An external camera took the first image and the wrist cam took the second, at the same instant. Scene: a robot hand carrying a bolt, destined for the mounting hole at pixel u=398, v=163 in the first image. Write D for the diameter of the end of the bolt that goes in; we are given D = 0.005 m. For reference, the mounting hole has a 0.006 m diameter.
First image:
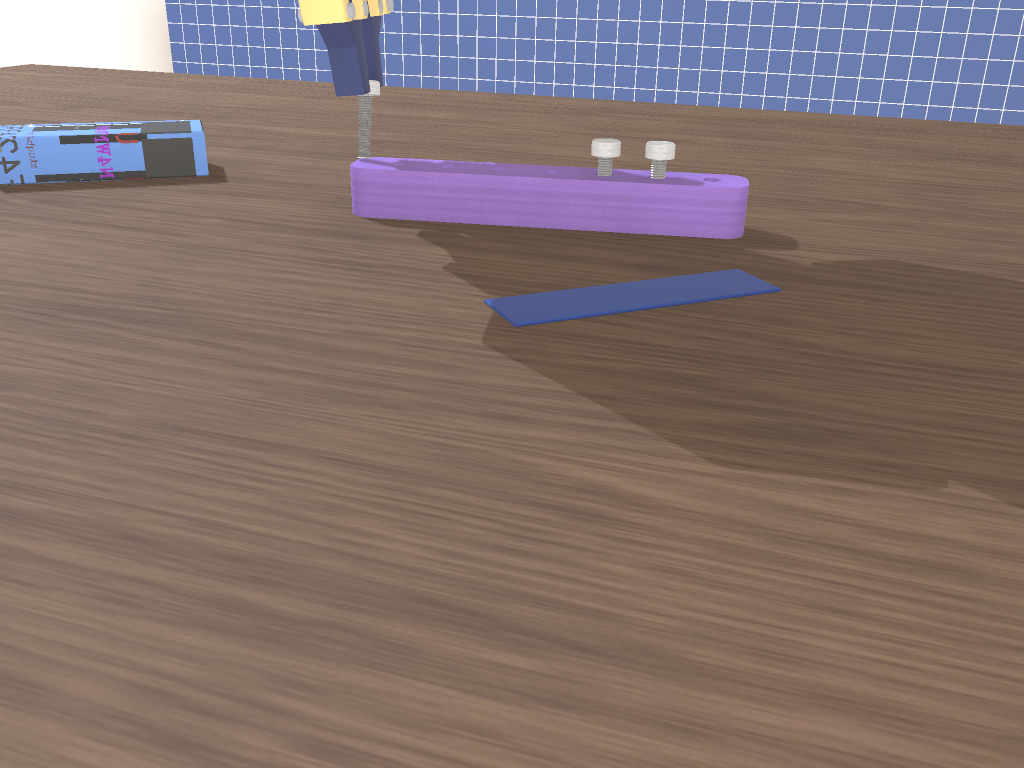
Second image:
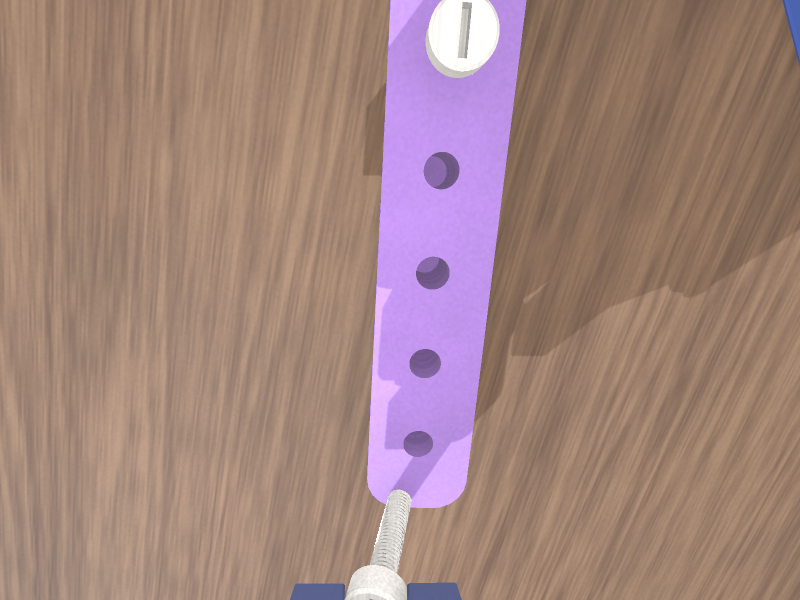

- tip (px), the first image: (364, 158)
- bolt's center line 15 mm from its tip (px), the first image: (365, 113)
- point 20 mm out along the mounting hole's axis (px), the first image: (396, 103)
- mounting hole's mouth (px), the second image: (418, 444)
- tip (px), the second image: (399, 498)
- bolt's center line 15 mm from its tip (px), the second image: (385, 557)
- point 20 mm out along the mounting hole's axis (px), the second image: (428, 519)
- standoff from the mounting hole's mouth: 0.0006 m
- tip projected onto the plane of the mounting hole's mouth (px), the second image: (399, 496)
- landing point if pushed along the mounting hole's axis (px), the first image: (364, 160)
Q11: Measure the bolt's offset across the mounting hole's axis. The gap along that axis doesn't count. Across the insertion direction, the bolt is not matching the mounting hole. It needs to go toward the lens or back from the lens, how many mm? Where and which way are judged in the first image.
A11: Toward the lens, 6.5 mm.
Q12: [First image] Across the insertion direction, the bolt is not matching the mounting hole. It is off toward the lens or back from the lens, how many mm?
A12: Back from the lens, 6.5 mm.
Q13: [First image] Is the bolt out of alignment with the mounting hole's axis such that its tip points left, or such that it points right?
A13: left
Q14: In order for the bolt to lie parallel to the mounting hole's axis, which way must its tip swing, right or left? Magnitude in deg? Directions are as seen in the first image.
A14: right, 3°
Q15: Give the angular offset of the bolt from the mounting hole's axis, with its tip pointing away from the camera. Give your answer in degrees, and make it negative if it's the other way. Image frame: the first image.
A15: -11
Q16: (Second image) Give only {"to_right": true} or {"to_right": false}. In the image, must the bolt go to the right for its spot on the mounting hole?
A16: {"to_right": true}
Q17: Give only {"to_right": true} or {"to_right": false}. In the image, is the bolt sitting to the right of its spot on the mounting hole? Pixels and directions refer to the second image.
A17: {"to_right": false}
